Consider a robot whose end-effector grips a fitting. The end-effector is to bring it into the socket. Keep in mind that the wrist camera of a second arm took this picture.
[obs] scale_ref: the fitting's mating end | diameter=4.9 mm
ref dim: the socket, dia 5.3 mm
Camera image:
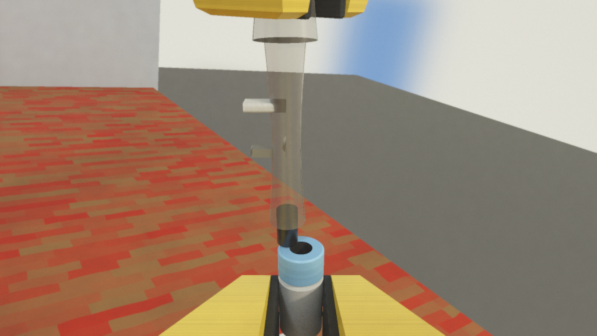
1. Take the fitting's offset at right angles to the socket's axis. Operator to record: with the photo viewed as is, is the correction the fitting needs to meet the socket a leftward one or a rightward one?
Rightward
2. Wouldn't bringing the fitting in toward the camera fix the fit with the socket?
Yes
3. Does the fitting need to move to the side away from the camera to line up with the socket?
No
